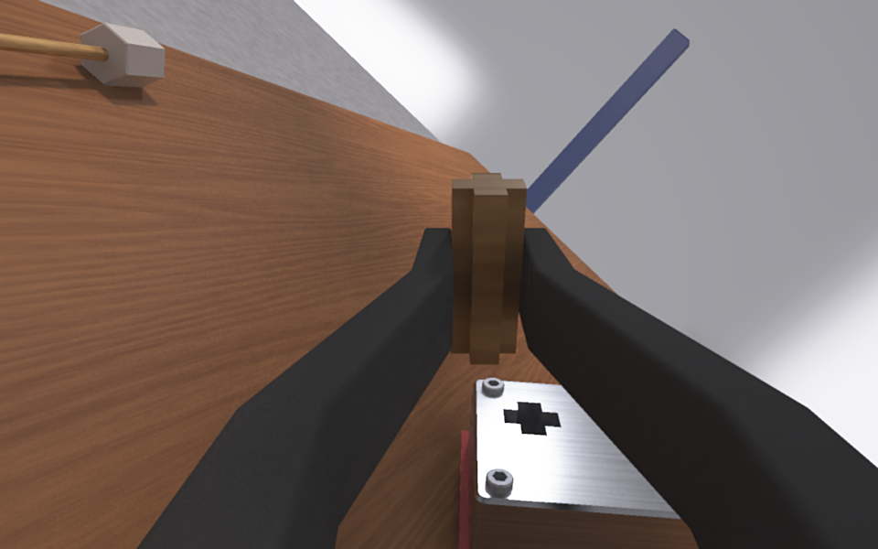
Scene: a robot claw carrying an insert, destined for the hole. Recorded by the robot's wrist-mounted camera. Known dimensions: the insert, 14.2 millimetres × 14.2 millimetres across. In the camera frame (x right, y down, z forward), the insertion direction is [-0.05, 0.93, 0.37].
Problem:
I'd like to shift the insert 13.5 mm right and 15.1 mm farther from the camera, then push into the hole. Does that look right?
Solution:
No. Tilt the insert's rear end 2 deg right and 5 deg farther from the camera, pivoting on its tip. Roll it 3 deg clockwise, as seen from its rear end. Then make that move, and guide it straight in.
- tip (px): [482, 345]
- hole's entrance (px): [531, 417]
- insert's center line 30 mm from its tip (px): [487, 219]
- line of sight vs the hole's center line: 56 deg
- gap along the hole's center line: 27.2 mm
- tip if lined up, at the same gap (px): [543, 324]
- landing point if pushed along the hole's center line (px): [473, 446]
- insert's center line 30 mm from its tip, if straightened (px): [493, 215]
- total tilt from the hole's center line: 5 deg
